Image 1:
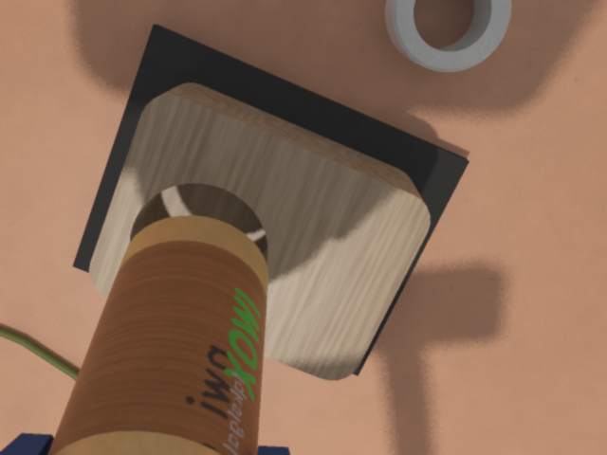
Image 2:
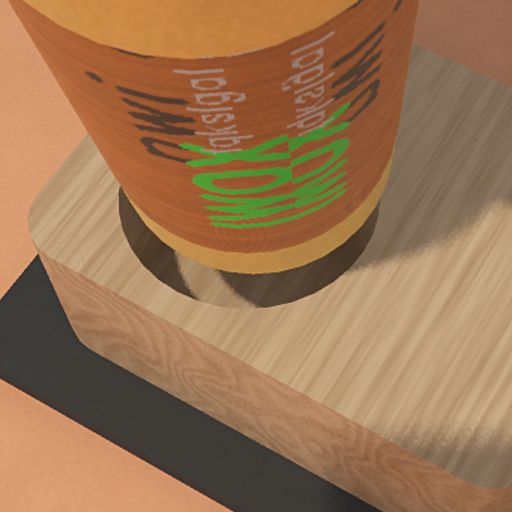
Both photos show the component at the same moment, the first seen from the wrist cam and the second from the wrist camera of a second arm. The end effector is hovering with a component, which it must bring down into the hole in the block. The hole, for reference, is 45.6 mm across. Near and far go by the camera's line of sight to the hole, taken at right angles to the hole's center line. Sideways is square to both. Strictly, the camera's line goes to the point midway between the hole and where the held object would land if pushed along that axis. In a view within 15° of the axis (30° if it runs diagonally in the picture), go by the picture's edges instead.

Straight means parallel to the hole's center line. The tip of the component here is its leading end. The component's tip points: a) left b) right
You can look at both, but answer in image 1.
a

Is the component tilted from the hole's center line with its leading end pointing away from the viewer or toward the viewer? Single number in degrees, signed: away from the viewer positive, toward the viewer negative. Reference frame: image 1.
-14
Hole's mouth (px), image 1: (198, 250)
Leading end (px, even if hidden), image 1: (196, 271)
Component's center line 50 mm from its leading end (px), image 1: (169, 400)
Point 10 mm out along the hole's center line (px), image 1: (193, 261)
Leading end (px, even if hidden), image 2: (256, 143)
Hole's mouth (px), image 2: (249, 193)
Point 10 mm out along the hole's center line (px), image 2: (246, 159)
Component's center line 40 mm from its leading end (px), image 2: (232, 22)
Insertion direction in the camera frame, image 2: [-0.03, 0.41, 0.91]
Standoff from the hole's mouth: 15.9 mm
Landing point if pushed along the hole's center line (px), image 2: (260, 199)
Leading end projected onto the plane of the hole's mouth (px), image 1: (205, 253)

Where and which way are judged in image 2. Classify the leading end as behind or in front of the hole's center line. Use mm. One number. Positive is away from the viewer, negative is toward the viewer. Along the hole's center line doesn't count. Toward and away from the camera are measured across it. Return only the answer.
-1.4
